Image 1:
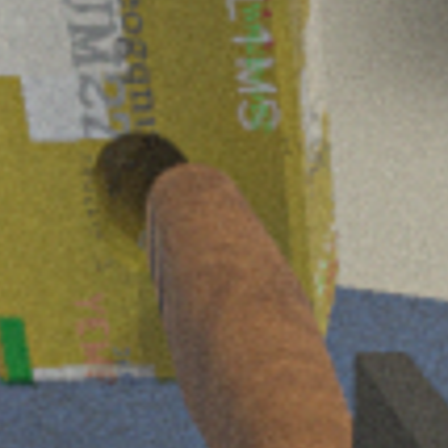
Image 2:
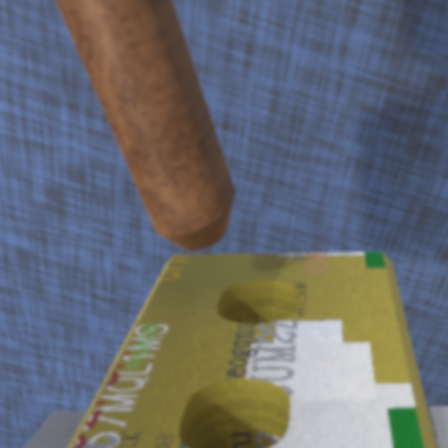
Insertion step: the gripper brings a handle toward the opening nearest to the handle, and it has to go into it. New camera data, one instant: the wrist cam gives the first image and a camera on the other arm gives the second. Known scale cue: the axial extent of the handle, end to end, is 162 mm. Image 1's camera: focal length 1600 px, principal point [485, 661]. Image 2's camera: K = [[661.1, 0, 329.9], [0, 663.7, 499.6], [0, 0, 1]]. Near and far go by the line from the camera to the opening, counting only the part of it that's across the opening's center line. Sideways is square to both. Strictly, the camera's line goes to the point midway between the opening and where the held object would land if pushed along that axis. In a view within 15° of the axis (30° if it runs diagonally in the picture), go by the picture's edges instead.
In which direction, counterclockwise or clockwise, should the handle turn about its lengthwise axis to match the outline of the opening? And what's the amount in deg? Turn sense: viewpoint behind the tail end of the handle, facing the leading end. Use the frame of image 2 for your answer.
counterclockwise, 6°
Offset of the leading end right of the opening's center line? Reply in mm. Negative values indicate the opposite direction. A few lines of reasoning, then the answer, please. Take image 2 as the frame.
Leading end at [205, 235], opening at [258, 300]
Gap along the axis ≈ 10.1 mm
Pushed straight in, it lands at [213, 300]
Its miss has a component of 44.5 px left
Scale that way ≈ 6.29 px/mm
Offset = 44.5 / 6.29 = 7.1 mm
Answer: -7.1
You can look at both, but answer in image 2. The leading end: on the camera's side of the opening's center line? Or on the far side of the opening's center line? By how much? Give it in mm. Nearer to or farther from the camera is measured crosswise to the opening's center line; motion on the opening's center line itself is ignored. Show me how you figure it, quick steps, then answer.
Image 2: leading end at [205, 235], opening at [258, 300]
Image 1: leading end at [193, 229], opening at [147, 204]
Let g be the gap along the axis, d the offset away from image 2's camera, and s the offset to the right in image 2
s ≈ -7.1 mm
In image 2 it looks 9.8 mm out along the axis: 0.93 g + 0.37 d + 0.01 s = 9.8
In image 1 it looks 6.0 mm across the axis (right is positive): 0.69 d - 0.72 s = 6.0
Solving: g = 10.1 mm, d = 1.3 mm
Answer: far side, 1.3 mm
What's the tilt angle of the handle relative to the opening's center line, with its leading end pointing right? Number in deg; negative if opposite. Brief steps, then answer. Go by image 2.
Leading end at [205, 235]
20 mm back along its center line: [149, 86]
If it were straight, that would be at [186, 77]
The difference has a component of 37.5 px left
At about 7.78 px/mm, that's 37.5 / 7.78 = 4.8 mm
Its tail end leans asin(4.8 / 20) = 14° that way, so its leading end points right
Answer: 14
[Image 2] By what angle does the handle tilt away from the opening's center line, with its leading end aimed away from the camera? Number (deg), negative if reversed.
5
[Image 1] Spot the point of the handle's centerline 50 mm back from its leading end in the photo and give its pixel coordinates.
[234, 323]
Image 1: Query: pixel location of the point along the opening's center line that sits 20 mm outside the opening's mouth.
[117, 255]
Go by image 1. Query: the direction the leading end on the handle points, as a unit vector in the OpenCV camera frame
[-0.24, -0.41, 0.88]
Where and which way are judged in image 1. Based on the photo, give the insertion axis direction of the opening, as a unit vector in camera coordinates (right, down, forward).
[-0.01, -0.53, 0.85]
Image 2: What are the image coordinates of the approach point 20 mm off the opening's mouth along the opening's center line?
[247, 162]
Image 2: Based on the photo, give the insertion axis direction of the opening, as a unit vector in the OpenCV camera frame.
[0.01, 0.78, 0.62]
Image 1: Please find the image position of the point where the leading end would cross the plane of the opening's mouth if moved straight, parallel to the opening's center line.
[205, 204]
